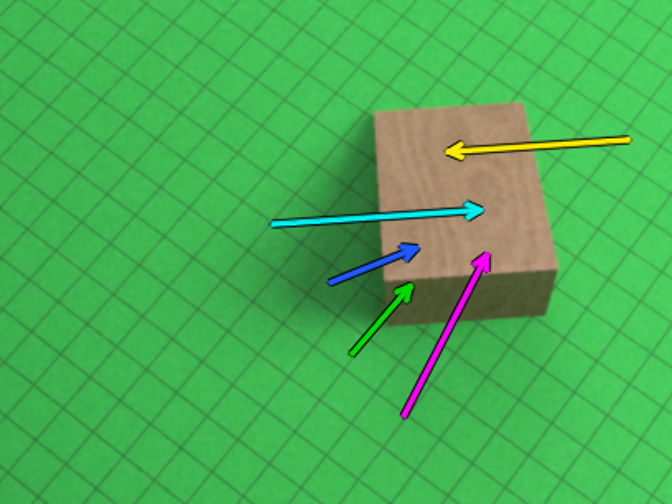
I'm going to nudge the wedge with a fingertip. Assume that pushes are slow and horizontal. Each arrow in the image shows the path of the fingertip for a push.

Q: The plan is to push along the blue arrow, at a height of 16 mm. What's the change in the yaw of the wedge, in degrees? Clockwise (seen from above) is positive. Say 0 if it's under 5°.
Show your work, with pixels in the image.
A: The push goes from [330, 282] to [416, 248].
In the image, it goes mostly right.
The center of mass is at [461, 227].
The push's line passes through the center of mass.
Pushing right, through the center of mass, slides it with almost no turn.
Answer: 0
